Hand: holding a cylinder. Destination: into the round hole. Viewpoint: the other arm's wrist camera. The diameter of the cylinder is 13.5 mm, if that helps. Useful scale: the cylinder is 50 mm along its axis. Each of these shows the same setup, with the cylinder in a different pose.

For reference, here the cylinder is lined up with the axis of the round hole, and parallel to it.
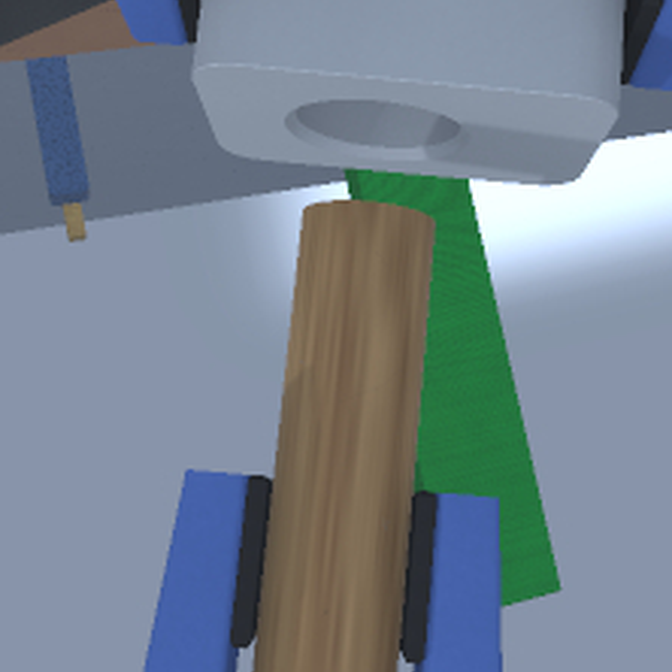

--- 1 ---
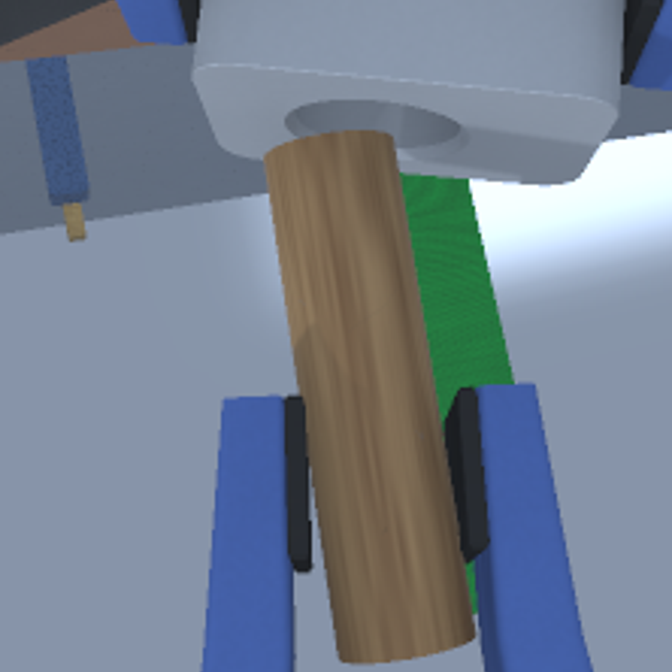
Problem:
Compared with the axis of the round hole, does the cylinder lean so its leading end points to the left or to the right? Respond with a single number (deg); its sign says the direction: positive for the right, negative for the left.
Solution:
-15

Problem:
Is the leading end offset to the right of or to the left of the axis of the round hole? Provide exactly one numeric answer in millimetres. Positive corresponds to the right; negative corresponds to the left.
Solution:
-4.8

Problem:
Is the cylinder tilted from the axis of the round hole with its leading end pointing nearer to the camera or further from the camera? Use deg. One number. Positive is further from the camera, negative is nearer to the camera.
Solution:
-3
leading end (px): (328, 149)

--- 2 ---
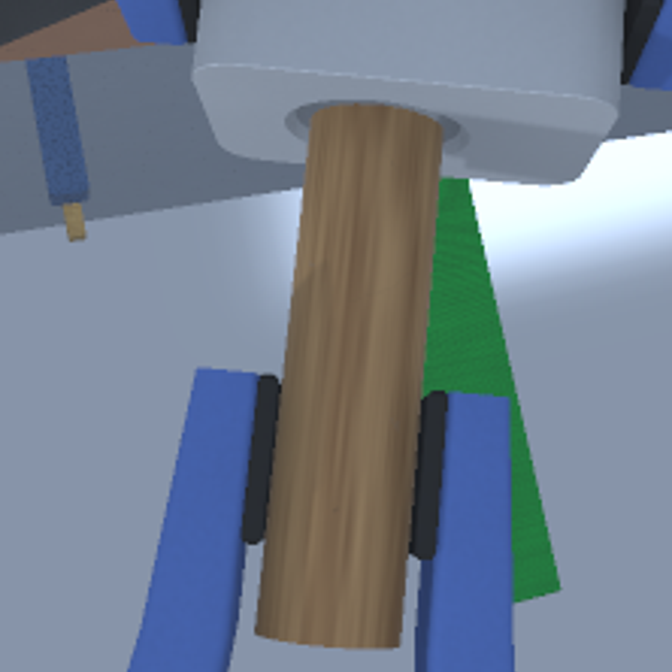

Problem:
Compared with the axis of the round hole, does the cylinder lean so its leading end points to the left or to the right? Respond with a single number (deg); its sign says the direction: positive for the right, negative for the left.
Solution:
0

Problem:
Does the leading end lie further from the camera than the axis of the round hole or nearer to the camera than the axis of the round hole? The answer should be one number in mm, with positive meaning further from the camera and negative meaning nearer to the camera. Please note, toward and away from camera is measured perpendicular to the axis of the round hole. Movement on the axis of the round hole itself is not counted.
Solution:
-2.2

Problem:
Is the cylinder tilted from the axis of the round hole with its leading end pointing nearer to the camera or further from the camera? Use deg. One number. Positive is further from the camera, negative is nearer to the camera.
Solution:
0
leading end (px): (377, 126)
